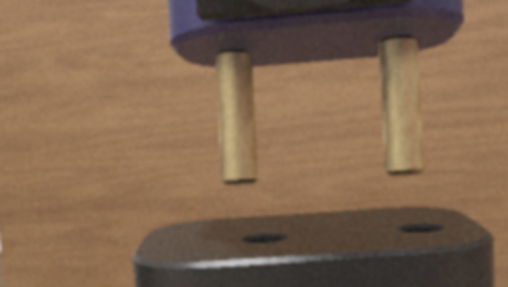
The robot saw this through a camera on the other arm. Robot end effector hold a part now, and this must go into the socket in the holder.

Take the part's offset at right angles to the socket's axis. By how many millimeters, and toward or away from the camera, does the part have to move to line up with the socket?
5.0 mm away from the camera.

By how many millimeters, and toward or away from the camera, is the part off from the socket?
5.0 mm toward the camera.

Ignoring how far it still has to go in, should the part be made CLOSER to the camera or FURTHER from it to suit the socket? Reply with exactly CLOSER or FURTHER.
FURTHER

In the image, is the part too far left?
Yes

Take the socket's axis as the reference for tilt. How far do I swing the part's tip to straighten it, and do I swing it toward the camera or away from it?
11°, away from the camera

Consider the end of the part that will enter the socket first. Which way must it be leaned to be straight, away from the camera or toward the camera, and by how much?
Away from the camera, 11°
